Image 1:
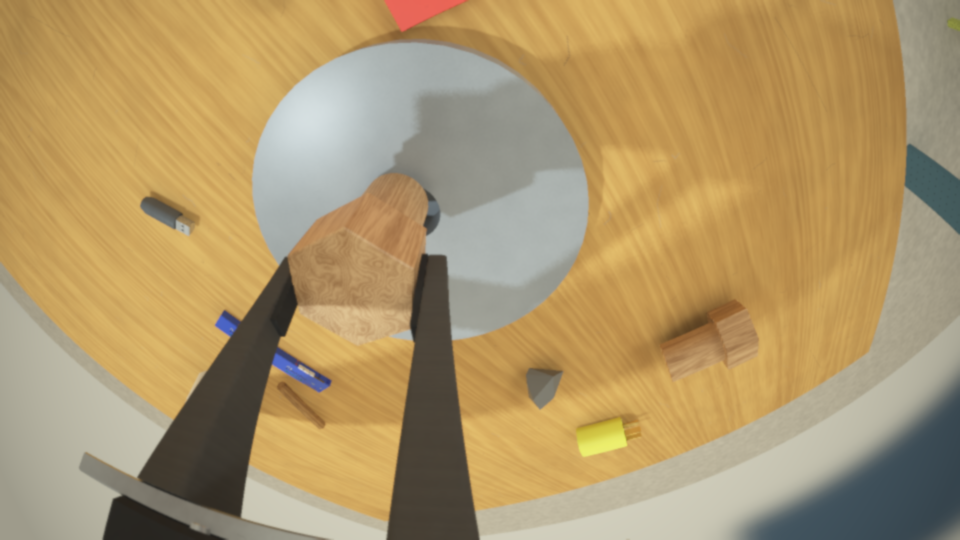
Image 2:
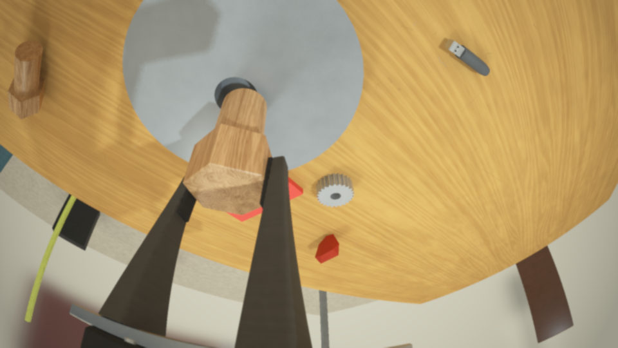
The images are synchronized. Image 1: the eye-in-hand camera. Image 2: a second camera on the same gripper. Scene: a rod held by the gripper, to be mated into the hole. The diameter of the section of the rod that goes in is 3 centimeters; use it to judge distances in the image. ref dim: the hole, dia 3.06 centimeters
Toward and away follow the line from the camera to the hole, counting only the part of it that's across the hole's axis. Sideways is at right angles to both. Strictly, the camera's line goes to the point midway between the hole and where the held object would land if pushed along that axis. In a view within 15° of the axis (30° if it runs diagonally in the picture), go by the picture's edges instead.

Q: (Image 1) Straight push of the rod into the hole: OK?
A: No. Swing the rod's tail end 3° to the right and 5° away from the viewer, pivoting on its leading end. Shift the rod 7 mm to the right and 5 mm away from the viewer. Then slide it straight in.
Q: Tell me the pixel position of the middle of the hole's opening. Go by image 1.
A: [408, 212]
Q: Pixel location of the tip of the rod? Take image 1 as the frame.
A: [396, 203]
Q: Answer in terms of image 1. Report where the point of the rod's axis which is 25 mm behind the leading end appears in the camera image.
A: [382, 228]
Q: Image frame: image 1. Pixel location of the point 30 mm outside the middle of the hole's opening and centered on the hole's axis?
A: [396, 250]
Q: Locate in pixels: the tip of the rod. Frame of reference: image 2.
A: [244, 106]
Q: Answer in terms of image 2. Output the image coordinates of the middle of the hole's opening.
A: [236, 97]
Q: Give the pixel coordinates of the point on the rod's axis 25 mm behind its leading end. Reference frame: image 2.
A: [239, 132]
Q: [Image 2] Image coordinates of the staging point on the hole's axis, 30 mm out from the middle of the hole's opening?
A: [225, 123]
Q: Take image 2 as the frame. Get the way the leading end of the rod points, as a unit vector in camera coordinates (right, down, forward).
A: [-0.05, -0.80, 0.60]
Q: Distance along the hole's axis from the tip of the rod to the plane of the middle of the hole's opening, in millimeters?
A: 3 mm
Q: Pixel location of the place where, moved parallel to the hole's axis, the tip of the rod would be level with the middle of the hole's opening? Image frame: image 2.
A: [245, 104]
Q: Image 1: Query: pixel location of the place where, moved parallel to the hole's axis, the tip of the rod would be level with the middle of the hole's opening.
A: [397, 200]
